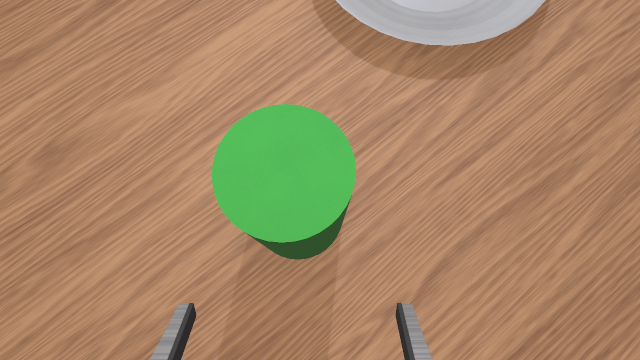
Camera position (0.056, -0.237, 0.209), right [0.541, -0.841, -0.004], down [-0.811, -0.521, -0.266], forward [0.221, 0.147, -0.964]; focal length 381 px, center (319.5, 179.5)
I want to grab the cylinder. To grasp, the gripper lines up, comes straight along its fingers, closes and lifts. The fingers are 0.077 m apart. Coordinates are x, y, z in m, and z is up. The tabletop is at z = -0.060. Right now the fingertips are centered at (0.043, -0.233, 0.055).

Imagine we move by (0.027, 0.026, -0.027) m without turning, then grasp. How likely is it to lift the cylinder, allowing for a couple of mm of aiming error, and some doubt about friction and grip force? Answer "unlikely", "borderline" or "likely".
borderline

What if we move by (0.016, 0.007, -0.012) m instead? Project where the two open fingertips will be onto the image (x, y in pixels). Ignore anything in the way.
(213, 263) and (394, 263)

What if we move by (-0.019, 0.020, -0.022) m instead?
(148, 316) and (324, 316)

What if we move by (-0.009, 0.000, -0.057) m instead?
(220, 317) and (367, 317)

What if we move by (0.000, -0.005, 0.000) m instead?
(205, 316) and (407, 316)
